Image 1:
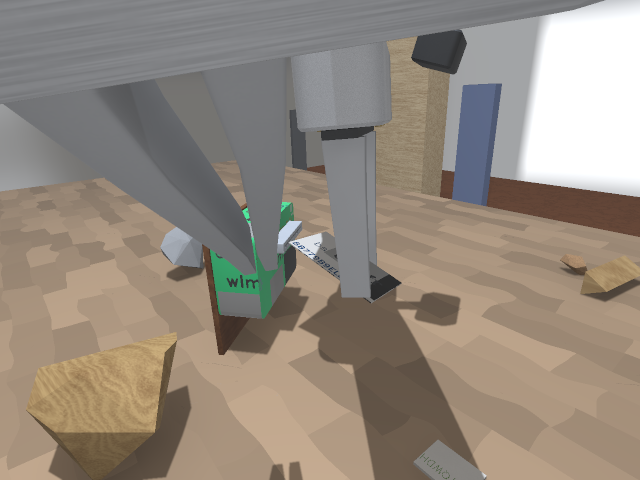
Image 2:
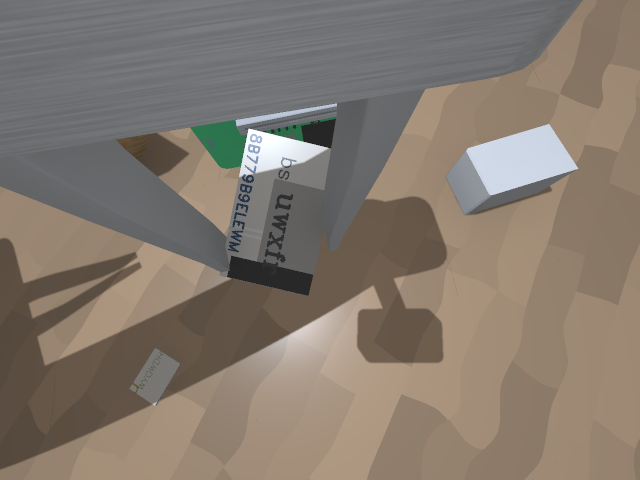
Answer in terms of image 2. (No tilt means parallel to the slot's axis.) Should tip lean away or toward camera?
away
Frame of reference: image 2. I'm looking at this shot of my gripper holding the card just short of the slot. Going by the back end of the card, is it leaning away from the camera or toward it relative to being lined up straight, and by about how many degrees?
Away from the camera, 23°
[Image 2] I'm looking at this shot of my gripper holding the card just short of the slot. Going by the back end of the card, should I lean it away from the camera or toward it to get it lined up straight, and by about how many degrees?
Toward the camera, 23°
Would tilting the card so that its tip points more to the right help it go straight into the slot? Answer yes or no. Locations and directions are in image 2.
no
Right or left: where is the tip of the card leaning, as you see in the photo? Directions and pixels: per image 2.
right
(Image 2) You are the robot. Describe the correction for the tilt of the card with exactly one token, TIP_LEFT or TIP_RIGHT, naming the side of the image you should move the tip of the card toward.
TIP_LEFT
